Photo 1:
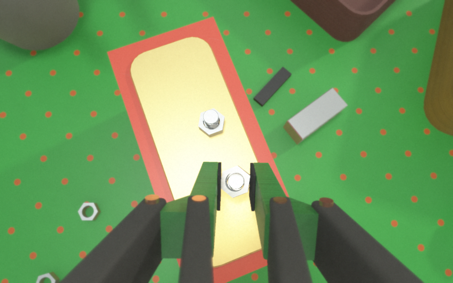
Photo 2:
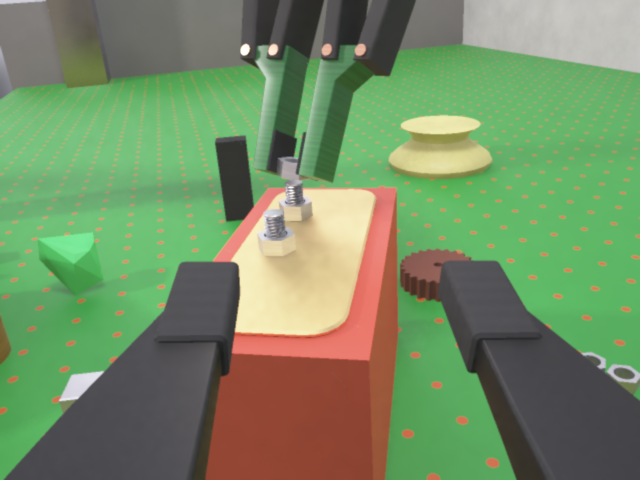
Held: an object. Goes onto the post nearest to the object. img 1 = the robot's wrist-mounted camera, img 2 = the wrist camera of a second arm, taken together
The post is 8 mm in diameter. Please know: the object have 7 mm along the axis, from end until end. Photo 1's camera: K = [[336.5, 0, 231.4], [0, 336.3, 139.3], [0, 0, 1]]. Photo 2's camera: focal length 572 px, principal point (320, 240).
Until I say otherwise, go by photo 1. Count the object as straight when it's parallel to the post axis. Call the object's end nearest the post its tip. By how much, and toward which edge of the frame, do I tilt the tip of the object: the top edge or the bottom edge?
9.6° toward the bottom edge
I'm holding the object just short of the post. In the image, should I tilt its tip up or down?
Down
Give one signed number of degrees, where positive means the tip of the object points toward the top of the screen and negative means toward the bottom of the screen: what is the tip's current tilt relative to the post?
9.6
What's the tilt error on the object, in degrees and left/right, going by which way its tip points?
6.5° right
